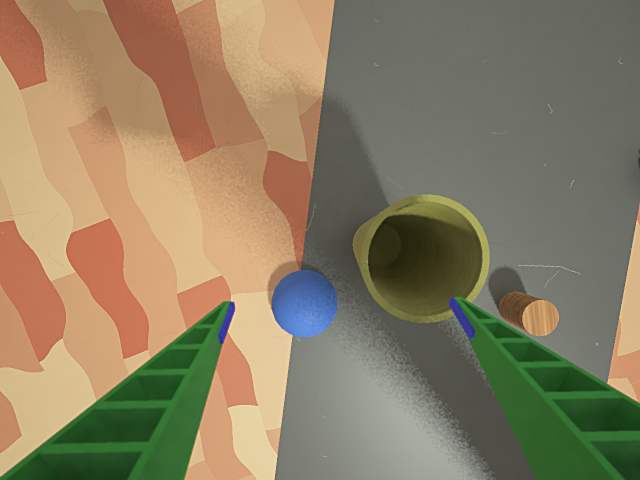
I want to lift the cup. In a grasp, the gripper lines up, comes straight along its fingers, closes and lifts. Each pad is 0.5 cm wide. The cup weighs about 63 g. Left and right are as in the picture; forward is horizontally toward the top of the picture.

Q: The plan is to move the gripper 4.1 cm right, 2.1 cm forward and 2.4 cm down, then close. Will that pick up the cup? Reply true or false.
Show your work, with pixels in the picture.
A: Open fingertips: (326, 253) and (507, 250)
Their height above the table: 10.4 cm
Way in: clear.
The fingers overlap it by 1.1 cm from their tips.
Width at the pads: 6.4 cm
Once gripped, the pads press on it about 5° from head-on.
Weight: about 63 g
Center of mass: (394, 249)
The pads can hold that.
Answer: true

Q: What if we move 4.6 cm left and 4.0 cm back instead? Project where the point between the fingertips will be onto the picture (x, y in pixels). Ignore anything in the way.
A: (240, 389)

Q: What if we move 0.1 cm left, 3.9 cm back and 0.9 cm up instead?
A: (341, 399)

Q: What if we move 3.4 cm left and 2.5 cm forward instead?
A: (265, 247)

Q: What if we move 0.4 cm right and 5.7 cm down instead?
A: (341, 279)
